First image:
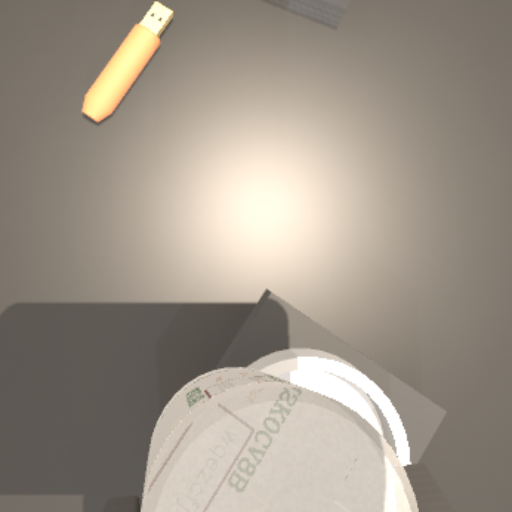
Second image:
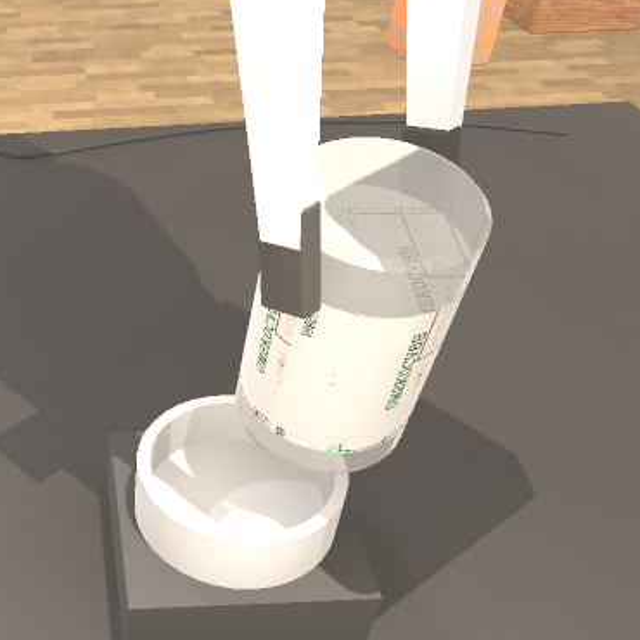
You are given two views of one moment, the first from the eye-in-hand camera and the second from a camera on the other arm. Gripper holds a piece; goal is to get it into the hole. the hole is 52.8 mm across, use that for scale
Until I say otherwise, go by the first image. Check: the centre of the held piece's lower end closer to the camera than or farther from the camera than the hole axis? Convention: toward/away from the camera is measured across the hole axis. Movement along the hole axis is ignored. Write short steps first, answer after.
The first image: leading end at [234, 456], hole at [310, 461]
The second image: leading end at [317, 409], hole at [241, 463]
Let g be the gap along the axis, d the offset away from the first image's camera, and s the offset to the right in the first image
s ≈ -20.8 mm
In the first image it looks -9.0 mm out along the axis: 0.32 g + 0.94 d + 0.15 s = -9.0
In the second image it looks 18.9 mm out along the axis: 0.72 g + 0.3 d - 0.63 s = 18.9
Solving: g = 12.4 mm, d = -10.5 mm
Answer: closer
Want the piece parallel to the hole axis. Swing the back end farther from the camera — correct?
yes
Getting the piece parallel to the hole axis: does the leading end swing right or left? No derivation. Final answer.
right
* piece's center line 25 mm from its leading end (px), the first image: [245, 476]
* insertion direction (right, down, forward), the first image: [-0.01, 0.17, 0.99]
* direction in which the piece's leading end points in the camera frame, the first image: [-0.11, 0.28, 0.95]
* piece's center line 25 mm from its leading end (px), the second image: [336, 349]
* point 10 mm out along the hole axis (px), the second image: [246, 438]
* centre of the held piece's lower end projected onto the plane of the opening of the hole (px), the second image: [310, 441]
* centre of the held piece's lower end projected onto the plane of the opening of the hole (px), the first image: [233, 443]
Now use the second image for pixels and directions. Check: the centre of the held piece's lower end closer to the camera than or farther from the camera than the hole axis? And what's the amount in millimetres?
15.1 mm farther
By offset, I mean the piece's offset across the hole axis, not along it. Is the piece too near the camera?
No
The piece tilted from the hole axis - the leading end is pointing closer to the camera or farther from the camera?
farther
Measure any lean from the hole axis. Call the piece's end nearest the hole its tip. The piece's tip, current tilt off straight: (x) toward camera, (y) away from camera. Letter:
y
